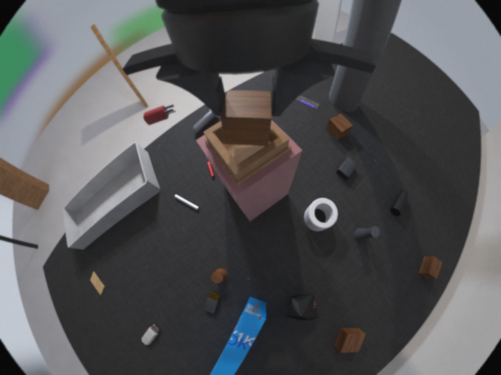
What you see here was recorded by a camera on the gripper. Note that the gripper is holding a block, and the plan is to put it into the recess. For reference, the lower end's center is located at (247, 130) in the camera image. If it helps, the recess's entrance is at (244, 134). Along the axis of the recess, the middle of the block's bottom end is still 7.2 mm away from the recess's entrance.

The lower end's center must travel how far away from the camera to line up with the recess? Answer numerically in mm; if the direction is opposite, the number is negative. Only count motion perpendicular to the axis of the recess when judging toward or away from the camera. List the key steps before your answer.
Lower end at (247, 130), recess at (244, 134)
Gap along the axis ≈ 7.2 mm
Pushed straight in, it lands at (248, 135)
Its miss has a component of 2.2 px closer to the camera
Scale that way ≈ 1.03 px/mm
Offset = 2.2 / 1.03 = 2.1 mm
Answer: 2.1

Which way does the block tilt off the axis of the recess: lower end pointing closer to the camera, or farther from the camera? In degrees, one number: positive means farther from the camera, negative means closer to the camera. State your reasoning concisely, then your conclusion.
Lower end at (247, 130)
20 mm back along its center line: (247, 108)
If it were straight, that would be at (244, 111)
The difference has a component of 2.3 px farther from the camera
At about 1.08 px/mm, that's 2.3 / 1.08 = 2.1 mm
Its top leans asin(2.1 / 20) = 6° that way, so its lower end points closer to the camera
Answer: -6

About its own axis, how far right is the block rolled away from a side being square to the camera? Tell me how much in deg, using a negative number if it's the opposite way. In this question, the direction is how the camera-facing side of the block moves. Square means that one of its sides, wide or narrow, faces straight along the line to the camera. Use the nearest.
-4

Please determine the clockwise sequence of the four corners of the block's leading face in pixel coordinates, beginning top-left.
(230, 116), (268, 117), (268, 146), (224, 144)

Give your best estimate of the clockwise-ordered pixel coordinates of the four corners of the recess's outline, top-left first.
(213, 132), (250, 110), (277, 137), (237, 163)

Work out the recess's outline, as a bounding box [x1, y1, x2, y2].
[213, 110, 277, 163]

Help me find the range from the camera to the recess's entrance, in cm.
14.2 cm

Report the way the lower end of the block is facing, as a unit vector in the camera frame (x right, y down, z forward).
[-0.01, 0.45, 0.89]
